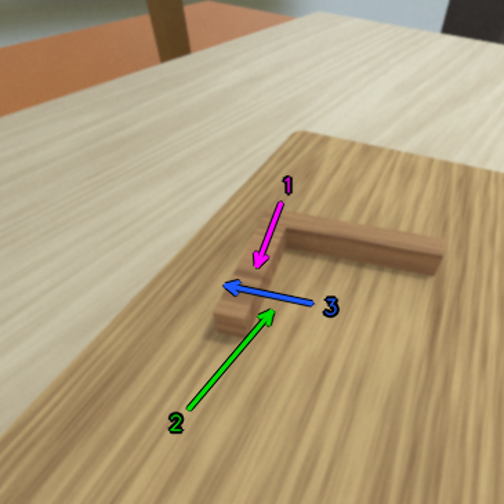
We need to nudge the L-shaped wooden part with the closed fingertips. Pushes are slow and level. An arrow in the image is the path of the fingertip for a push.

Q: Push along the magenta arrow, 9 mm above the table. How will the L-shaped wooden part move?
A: It slides, and turns counterclockwise by about 35° (seen from above).
